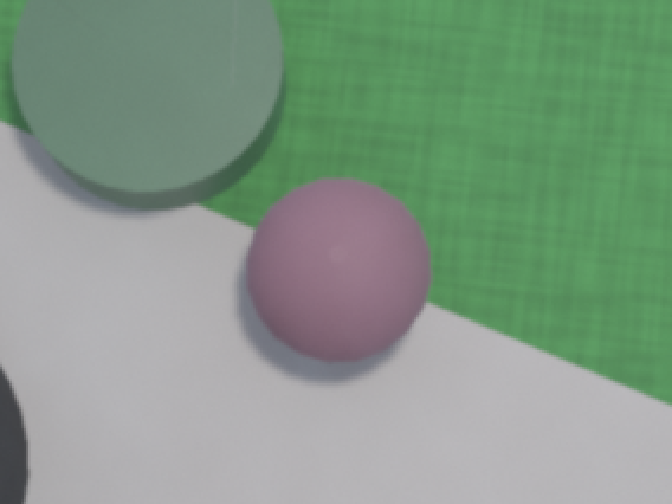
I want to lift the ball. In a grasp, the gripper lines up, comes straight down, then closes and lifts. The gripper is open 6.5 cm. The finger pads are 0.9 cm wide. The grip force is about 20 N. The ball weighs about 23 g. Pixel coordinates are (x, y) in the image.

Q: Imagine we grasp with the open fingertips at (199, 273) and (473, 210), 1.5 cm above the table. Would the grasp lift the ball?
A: Yes
